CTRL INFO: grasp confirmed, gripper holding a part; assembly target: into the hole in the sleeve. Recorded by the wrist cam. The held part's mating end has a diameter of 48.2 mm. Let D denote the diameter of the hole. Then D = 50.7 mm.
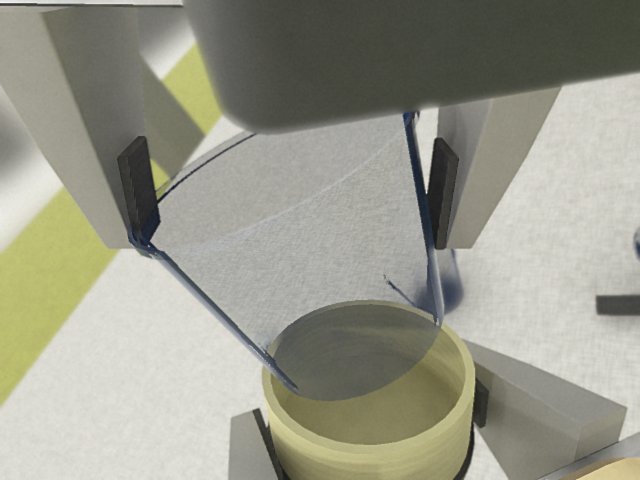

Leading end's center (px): (354, 325)
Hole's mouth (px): (365, 362)
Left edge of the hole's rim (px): (271, 365)
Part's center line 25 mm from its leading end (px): (316, 252)
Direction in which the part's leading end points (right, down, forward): [0.40, 0.80, 0.46]
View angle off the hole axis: 46.3°
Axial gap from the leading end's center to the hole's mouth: 7.9 mm
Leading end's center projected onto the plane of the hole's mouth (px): (355, 348)
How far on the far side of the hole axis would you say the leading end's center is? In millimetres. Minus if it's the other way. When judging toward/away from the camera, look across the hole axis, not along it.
5.6
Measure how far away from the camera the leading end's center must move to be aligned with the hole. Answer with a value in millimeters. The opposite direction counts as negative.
-5.6
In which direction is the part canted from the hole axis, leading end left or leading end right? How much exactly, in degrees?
18.8° right
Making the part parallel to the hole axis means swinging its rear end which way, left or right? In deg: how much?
18.8° right
